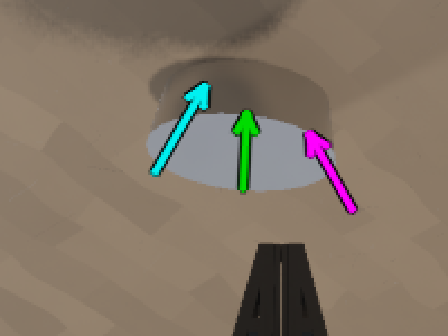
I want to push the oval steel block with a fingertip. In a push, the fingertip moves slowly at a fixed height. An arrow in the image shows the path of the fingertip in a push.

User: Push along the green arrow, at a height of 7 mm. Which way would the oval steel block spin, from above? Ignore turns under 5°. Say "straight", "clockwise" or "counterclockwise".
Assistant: straight

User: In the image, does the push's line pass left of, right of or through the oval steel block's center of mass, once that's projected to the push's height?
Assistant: Through it

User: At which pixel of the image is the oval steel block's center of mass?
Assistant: (244, 123)
